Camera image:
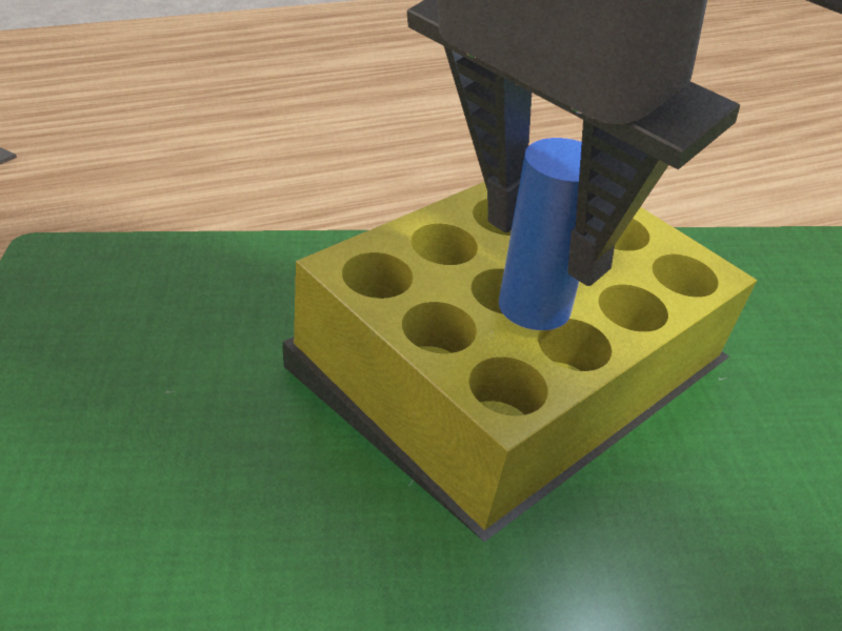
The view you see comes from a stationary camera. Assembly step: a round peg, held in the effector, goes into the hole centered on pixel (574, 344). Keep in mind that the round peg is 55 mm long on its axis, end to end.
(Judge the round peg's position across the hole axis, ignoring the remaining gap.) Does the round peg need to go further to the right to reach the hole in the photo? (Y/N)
Y
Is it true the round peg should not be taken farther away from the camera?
Yes
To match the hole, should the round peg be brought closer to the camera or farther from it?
Closer
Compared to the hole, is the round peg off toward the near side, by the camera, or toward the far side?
Toward the far side, 7.2 mm.
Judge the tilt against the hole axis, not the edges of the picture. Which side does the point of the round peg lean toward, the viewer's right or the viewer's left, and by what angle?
The viewer's right, 3°
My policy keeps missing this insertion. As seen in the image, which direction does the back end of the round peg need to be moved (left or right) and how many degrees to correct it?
Right, 3 degrees
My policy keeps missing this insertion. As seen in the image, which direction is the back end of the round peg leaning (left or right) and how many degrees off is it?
Left, 3 degrees
